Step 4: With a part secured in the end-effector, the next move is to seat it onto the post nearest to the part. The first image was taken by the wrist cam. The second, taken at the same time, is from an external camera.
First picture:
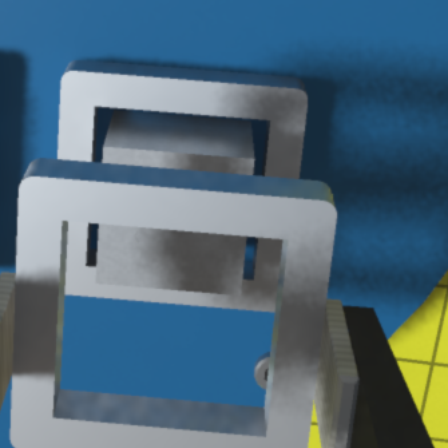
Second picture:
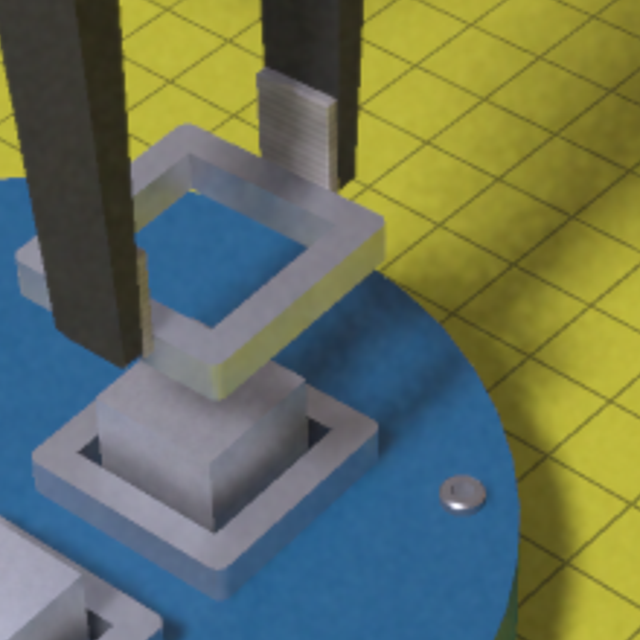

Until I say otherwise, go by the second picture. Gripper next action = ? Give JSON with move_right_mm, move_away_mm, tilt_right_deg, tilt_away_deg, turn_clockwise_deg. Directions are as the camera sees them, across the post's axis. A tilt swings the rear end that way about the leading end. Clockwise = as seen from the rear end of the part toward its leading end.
{"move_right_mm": -1.4, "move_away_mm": 0.8, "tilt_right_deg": 0, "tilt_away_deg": 0, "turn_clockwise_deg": 0}

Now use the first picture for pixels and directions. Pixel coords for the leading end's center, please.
(169, 305)

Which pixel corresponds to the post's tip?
(173, 222)

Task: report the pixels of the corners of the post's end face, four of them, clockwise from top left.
(103, 146), (254, 158), (240, 295), (95, 283)

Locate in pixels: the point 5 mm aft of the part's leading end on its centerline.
(167, 325)

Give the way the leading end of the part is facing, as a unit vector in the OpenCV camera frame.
[0.05, -0.29, 0.96]

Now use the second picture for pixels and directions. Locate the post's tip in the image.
(200, 388)

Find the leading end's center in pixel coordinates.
(202, 274)

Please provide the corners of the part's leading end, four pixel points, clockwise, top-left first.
(14, 292), (187, 156), (391, 256), (218, 405)

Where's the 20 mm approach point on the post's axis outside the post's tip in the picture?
(191, 279)

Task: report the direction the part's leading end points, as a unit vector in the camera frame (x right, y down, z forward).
[0.11, 0.77, 0.63]

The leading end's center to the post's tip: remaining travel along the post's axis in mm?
21.5 mm

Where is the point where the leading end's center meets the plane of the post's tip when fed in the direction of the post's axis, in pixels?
(210, 391)

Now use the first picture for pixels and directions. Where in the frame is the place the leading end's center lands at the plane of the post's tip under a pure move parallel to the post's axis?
(175, 233)
